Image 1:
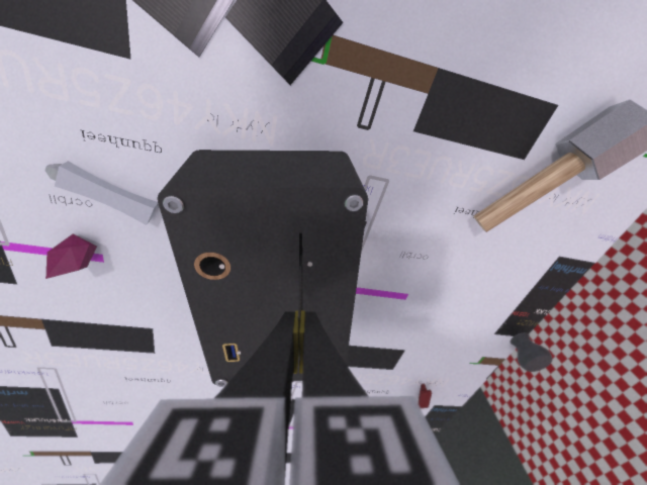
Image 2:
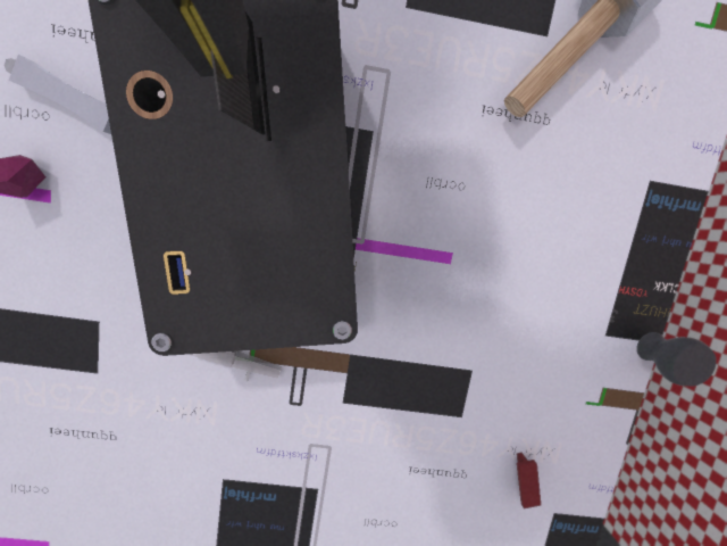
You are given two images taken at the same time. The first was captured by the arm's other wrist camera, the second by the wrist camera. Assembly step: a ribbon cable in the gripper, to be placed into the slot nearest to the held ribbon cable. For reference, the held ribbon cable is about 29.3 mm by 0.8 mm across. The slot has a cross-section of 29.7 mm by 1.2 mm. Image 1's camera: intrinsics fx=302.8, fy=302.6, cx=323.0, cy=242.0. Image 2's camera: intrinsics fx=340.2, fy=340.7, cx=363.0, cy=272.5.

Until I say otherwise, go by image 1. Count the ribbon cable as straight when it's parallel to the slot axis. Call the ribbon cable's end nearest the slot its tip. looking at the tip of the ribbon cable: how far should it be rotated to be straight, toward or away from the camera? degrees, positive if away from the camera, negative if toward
+3°

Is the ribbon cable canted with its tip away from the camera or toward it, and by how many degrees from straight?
Tip toward the camera, 3°

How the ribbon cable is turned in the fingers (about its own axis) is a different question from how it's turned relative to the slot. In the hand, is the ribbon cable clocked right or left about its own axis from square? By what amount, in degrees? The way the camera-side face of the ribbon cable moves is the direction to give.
0°

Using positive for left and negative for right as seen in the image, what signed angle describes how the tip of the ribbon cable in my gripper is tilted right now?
-3°

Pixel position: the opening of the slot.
[300, 264]

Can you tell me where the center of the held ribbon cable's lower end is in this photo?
[301, 277]

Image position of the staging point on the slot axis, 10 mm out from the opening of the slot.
[301, 280]

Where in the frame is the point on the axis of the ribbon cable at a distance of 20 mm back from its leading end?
[300, 319]

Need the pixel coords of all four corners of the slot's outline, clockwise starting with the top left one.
[299, 233], [302, 233], [302, 290], [299, 290]

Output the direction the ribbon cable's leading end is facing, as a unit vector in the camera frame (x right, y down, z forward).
[-0.03, -0.61, 0.80]

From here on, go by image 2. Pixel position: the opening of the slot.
[264, 90]

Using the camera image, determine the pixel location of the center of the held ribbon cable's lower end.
[257, 80]

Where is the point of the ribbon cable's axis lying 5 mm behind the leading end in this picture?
[252, 74]

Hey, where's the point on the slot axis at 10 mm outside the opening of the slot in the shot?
[255, 77]

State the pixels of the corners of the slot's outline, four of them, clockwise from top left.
[257, 37], [261, 37], [271, 140], [267, 140]

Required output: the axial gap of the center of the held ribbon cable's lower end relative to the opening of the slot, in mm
8

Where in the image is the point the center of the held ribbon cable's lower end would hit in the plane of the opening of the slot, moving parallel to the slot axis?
[264, 90]

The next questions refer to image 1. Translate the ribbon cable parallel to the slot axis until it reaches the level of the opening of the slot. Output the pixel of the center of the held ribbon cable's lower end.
[301, 264]

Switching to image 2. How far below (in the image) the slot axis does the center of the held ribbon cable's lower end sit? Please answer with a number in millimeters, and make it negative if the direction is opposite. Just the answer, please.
0
